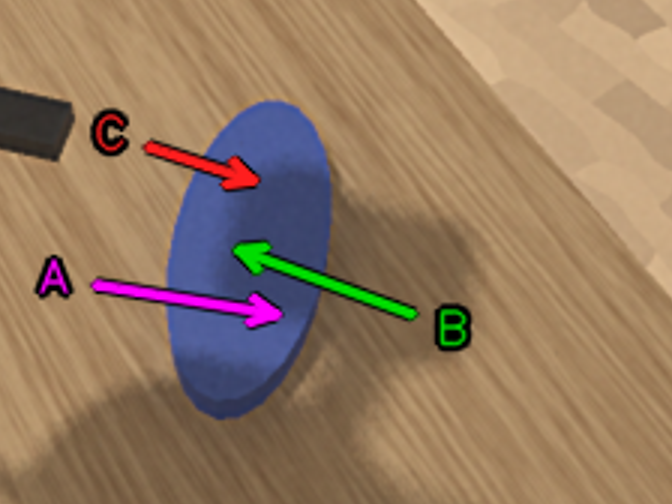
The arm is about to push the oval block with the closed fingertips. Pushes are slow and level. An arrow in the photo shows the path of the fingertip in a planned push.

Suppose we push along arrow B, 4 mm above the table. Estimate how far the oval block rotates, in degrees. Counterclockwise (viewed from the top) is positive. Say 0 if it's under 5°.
0
